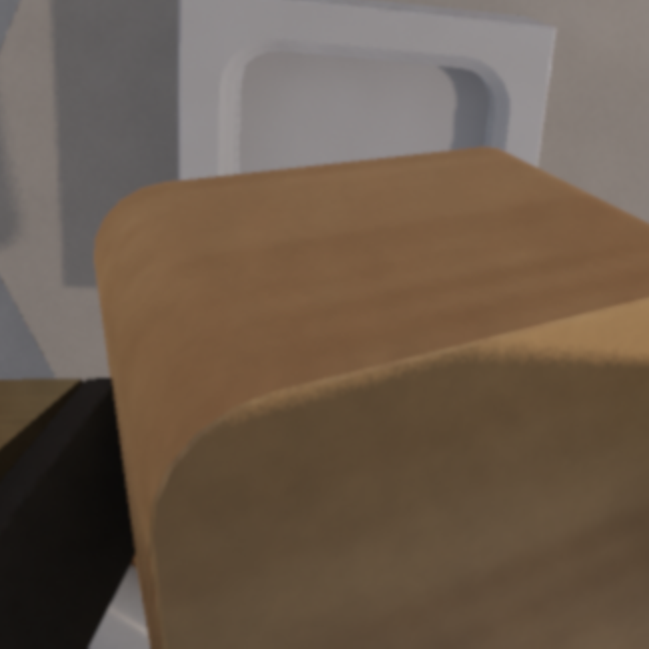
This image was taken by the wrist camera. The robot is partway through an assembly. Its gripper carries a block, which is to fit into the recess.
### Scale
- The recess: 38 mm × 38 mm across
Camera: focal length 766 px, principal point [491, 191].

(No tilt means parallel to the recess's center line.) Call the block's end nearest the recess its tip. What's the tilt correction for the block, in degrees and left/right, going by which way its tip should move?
20° right

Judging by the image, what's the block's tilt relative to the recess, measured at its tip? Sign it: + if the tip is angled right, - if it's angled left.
-20°

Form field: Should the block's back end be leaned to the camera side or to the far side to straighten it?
The back end should be leaned 2° to the camera side.

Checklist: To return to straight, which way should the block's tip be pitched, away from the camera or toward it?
The tip should be pitched 2° away from the camera.

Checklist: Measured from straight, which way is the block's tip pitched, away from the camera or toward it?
The tip is pitched 2° toward the camera.

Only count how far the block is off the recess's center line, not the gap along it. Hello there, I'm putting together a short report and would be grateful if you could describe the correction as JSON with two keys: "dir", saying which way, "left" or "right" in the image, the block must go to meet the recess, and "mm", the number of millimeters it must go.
{"dir": "right", "mm": 2.5}

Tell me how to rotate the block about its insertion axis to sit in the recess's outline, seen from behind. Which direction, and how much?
Clockwise, 5 degrees
